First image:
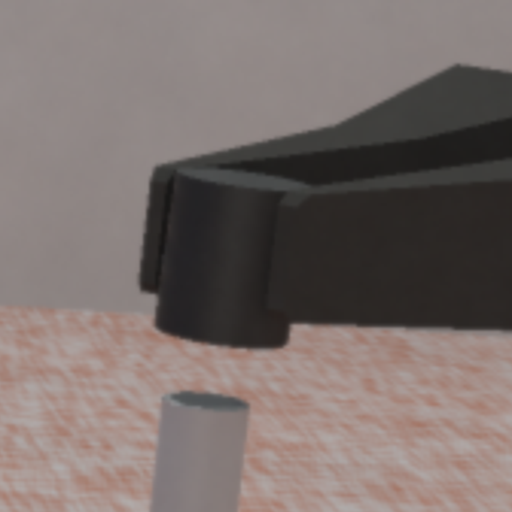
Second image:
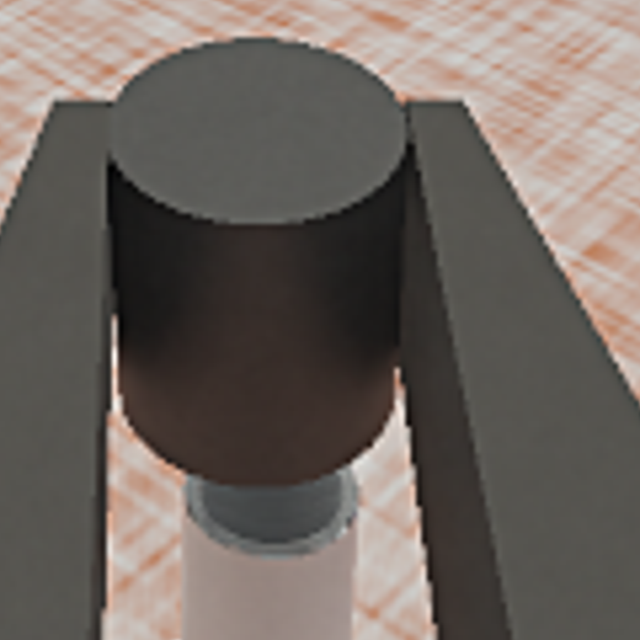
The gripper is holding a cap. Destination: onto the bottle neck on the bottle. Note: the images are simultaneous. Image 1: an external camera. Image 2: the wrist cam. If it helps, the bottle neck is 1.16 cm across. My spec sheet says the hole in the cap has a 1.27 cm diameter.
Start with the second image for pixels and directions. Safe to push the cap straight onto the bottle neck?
Not yet. Tilt the cap's top 2 degrees further from the camera, pivoting on its lower end. Shift the cap 1.1 mm to the right. Then slide it straight on.
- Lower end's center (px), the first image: [220, 335]
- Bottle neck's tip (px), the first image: [206, 400]
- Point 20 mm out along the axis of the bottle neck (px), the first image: [223, 248]
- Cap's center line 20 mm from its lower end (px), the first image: [244, 182]
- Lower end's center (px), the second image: [257, 384]
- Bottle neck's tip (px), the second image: [271, 487]
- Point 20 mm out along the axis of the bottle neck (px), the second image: [279, 241]
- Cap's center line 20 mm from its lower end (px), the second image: [256, 130]
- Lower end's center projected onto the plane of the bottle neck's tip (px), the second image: [254, 487]
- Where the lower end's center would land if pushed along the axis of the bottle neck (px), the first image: [213, 401]
